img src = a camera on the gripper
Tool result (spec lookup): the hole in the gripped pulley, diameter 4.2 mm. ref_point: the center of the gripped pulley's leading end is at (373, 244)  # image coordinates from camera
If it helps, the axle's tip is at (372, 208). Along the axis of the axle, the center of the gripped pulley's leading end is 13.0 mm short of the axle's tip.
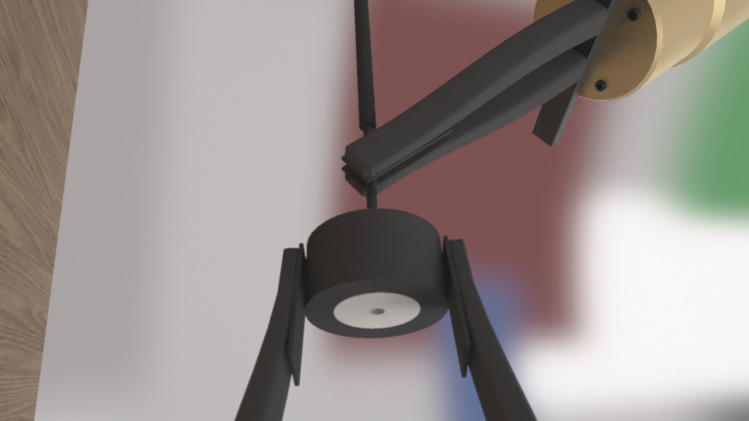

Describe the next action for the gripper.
It's lined up and straight, so guide it straight on.
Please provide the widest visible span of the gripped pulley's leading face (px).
133 px
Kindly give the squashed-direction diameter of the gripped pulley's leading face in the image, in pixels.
68 px
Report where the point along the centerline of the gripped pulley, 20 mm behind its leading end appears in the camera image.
(376, 306)
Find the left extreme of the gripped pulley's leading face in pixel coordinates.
(307, 247)
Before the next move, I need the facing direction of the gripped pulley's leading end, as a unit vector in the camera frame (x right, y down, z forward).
[-0.04, -0.83, 0.56]
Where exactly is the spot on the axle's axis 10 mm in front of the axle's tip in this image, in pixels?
(373, 235)
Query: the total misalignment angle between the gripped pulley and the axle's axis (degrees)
0 deg
